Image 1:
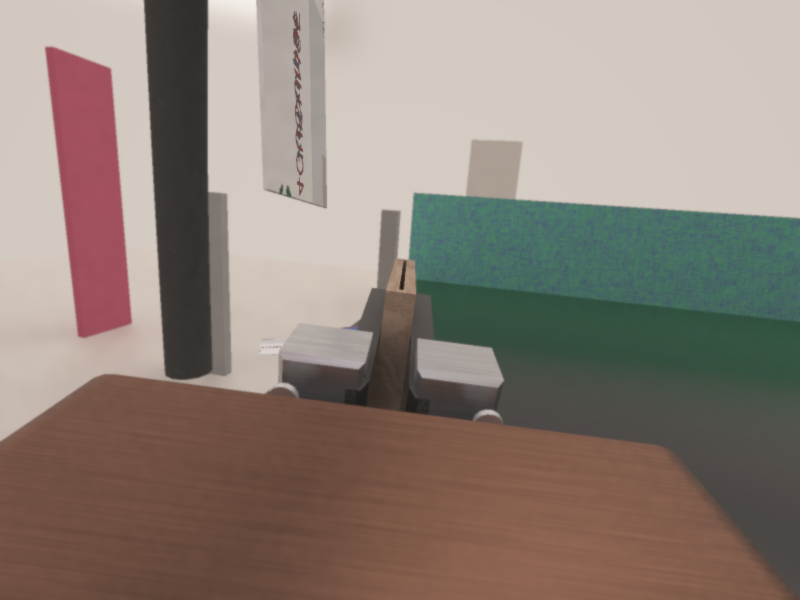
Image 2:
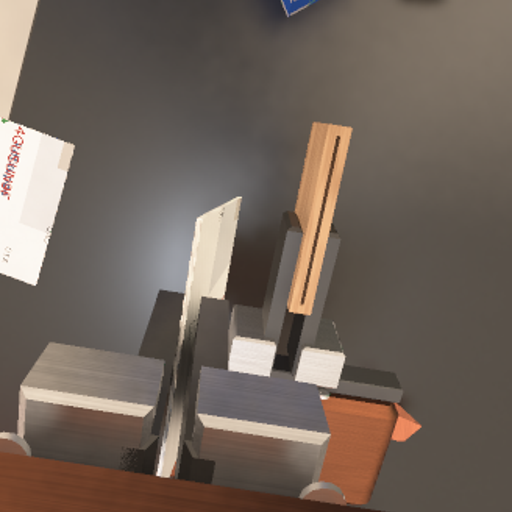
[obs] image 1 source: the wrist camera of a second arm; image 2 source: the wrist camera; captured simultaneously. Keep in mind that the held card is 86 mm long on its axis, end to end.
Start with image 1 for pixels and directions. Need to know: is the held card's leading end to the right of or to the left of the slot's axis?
Left

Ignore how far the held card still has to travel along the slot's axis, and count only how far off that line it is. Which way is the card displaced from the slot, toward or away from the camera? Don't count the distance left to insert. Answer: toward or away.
toward

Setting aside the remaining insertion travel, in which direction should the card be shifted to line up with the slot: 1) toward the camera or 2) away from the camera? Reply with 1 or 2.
2

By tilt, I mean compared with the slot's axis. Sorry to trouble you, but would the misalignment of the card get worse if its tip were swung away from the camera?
No

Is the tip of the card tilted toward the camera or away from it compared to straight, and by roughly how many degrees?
Toward the camera, 5°

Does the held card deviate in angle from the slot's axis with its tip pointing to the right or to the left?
Right

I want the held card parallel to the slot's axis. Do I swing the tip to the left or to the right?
Left

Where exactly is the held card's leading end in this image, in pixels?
(303, 201)

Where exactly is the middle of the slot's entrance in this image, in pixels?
(403, 272)

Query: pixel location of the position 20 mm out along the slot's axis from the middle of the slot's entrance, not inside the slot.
(412, 206)

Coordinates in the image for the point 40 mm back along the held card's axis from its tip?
(299, 26)

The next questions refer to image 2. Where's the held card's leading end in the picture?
(224, 286)

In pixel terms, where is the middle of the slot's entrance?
(319, 224)

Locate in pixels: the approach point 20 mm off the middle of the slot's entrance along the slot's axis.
(329, 236)

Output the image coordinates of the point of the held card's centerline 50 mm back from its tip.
(202, 326)

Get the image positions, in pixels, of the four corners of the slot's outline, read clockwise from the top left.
(335, 139), (339, 140), (304, 302), (300, 301)

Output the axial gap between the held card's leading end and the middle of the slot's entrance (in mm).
17.7 mm

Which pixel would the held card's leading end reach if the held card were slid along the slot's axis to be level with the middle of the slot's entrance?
(224, 272)

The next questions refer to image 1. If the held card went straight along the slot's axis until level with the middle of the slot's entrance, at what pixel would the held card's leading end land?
(298, 270)

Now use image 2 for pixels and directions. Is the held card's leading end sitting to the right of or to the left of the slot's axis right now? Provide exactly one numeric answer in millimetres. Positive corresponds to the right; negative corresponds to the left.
-30.0

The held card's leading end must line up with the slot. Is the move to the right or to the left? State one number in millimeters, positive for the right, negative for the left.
30.0
